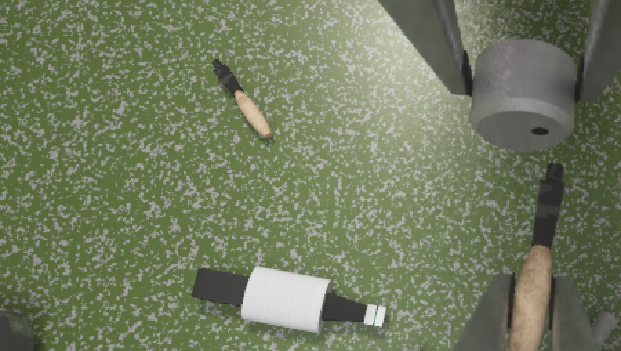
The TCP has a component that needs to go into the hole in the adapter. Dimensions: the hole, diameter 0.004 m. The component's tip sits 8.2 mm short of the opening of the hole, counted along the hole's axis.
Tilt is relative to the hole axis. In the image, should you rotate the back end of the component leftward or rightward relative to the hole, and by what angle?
Rightward, 7°
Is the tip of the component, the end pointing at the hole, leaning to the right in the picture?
Yes
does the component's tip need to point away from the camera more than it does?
no
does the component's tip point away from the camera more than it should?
yes
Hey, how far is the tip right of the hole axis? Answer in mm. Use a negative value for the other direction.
+4
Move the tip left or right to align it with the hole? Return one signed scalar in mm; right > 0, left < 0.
-4
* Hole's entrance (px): (540, 131)
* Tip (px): (555, 166)
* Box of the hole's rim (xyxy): [531, 127, 548, 135]
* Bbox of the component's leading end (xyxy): [547, 162, 564, 170]
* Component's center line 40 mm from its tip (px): (524, 342)
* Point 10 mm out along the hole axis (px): (537, 172)
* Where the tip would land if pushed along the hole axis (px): (557, 133)
